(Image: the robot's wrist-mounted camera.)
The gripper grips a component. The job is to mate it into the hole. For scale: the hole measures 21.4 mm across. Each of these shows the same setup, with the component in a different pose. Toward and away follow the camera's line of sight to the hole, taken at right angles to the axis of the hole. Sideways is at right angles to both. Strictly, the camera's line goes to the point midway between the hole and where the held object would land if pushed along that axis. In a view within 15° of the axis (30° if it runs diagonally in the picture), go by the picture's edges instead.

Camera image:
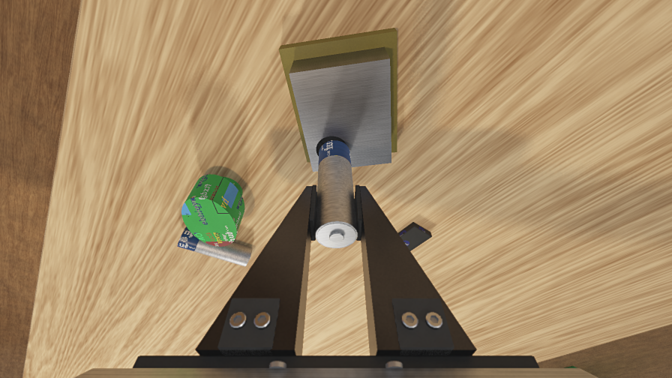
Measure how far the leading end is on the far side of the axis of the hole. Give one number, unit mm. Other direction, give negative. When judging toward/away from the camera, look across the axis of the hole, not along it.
1
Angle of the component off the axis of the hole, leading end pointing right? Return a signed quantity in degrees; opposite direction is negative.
-1
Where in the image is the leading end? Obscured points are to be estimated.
(334, 153)

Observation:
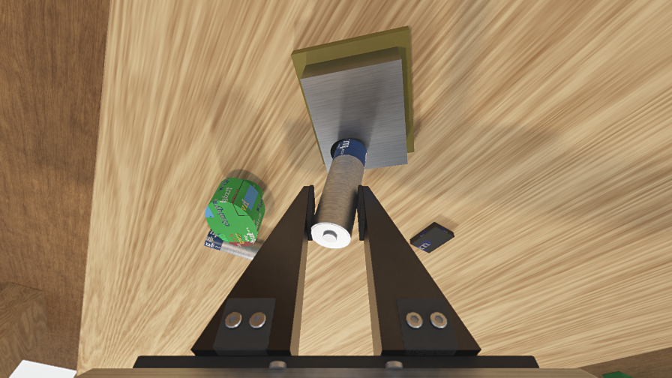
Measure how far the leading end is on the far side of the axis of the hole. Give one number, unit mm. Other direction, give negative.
-1
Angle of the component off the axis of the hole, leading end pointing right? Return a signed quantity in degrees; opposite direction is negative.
8
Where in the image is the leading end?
(351, 152)

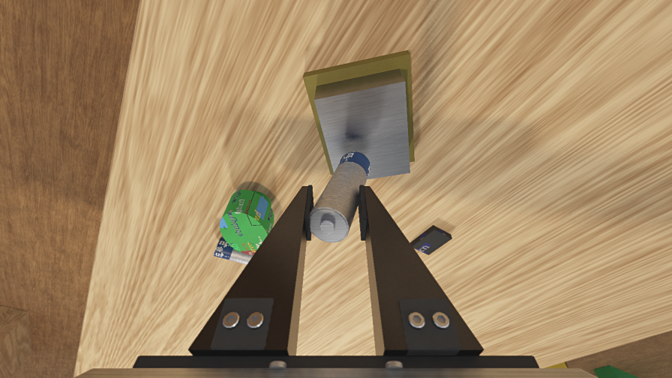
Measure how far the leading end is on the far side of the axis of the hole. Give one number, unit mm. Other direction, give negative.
-7
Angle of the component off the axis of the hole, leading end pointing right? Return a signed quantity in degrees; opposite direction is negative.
13
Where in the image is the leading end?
(355, 165)

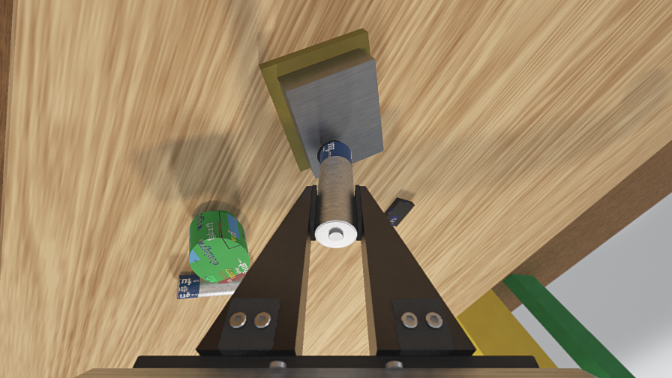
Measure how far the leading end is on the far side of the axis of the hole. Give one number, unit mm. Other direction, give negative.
-3
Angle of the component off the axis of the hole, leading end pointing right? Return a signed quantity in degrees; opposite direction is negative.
18
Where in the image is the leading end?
(335, 154)

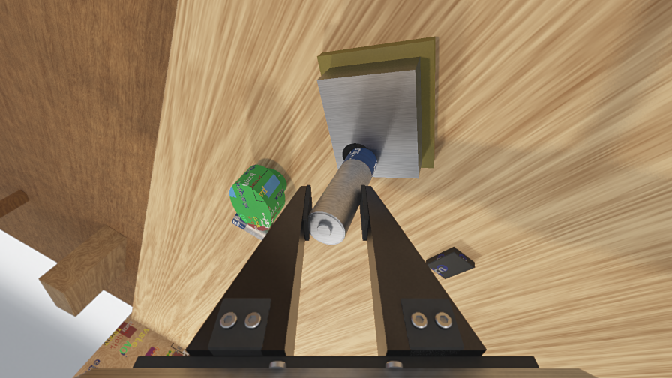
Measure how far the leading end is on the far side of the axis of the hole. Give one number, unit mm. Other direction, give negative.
1
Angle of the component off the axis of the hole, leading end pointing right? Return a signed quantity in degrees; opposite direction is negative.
2
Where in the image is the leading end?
(362, 161)

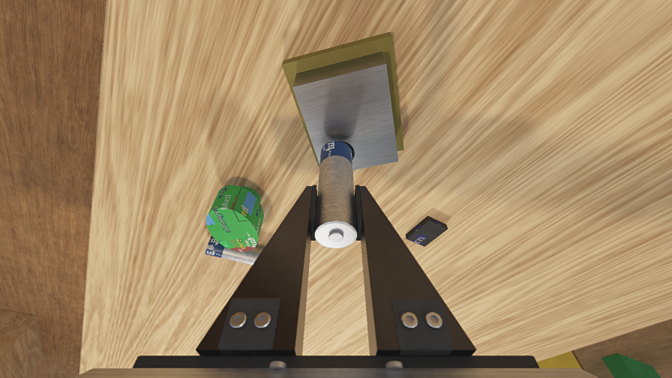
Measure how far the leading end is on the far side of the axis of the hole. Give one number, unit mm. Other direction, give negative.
-6
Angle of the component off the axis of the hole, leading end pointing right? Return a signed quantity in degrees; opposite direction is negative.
0
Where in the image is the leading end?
(336, 153)

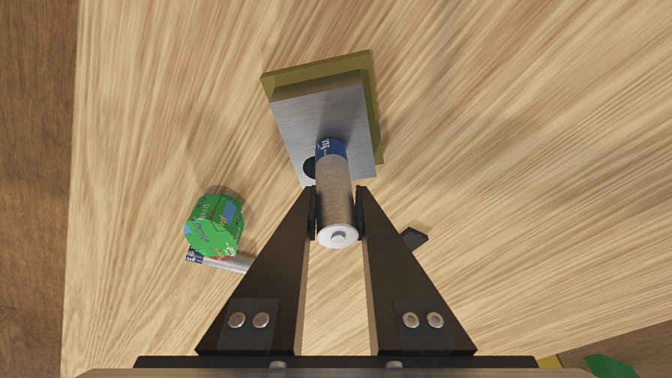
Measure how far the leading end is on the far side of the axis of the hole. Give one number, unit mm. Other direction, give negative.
-16
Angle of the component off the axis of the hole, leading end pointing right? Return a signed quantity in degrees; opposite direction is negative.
-4
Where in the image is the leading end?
(330, 151)

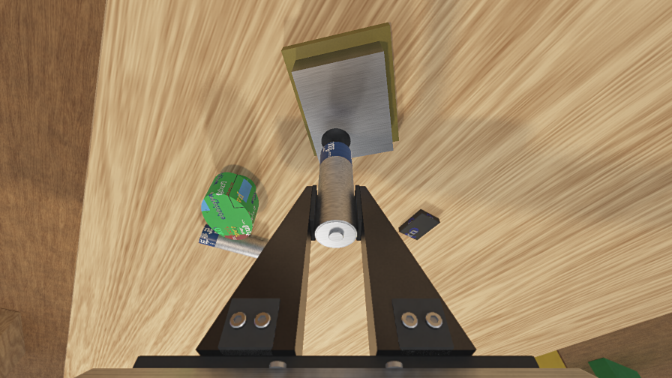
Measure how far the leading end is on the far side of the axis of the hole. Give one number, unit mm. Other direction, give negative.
0
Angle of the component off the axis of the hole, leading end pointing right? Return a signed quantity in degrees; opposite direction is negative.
0
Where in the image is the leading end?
(335, 154)
